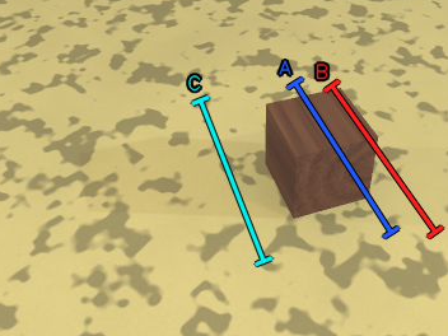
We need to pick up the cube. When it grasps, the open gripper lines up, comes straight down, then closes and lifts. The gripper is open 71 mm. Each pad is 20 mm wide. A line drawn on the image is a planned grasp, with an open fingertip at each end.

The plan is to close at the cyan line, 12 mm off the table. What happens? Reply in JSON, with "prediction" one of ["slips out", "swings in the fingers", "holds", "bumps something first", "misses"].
{"prediction": "misses"}
